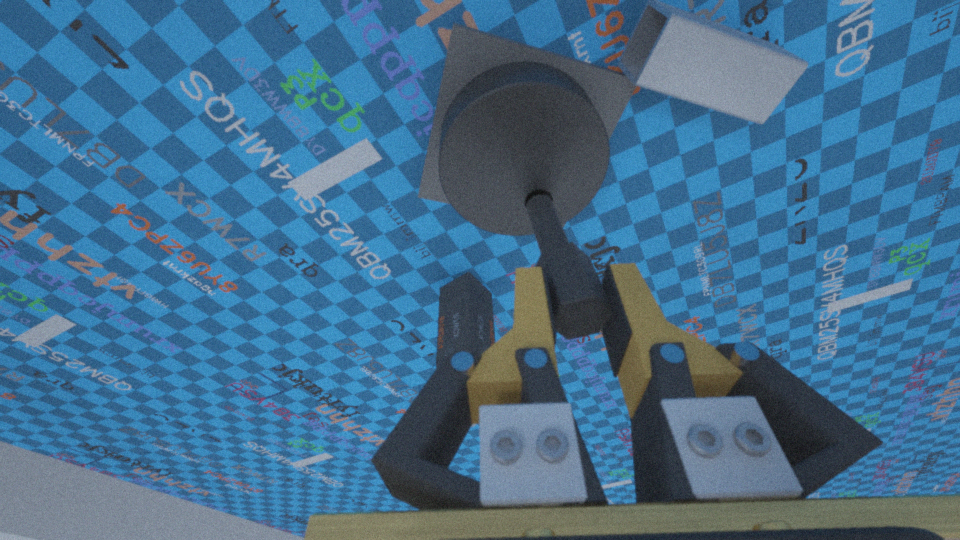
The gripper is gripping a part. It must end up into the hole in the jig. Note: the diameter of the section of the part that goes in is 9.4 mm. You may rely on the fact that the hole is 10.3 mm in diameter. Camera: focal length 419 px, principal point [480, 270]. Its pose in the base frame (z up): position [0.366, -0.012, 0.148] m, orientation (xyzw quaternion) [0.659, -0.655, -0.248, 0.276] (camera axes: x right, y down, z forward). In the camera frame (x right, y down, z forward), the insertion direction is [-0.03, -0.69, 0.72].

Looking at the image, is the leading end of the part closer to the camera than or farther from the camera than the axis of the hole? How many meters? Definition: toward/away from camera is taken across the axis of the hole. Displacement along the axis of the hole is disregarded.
0.0000 m

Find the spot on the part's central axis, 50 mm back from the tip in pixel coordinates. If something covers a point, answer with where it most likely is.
[576, 305]

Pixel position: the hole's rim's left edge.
[524, 205]

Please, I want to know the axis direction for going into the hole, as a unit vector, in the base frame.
[0.00, 0.00, -1.00]

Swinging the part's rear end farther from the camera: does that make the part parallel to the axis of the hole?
Yes

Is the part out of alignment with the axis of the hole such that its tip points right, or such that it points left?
Left

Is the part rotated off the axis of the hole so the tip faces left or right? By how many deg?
Left, 4°

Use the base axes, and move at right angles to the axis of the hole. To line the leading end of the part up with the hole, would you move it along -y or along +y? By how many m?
-y, 0.0001 m

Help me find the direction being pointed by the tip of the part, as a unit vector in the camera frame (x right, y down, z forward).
[-0.09, -0.64, 0.76]

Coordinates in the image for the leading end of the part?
[539, 206]

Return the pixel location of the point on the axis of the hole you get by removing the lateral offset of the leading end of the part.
[539, 206]

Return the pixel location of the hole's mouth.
[538, 201]

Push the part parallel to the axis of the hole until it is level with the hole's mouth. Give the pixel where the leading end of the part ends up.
[538, 201]

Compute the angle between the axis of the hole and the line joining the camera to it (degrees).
36°

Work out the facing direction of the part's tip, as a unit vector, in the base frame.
[-0.06, 0.05, -1.00]
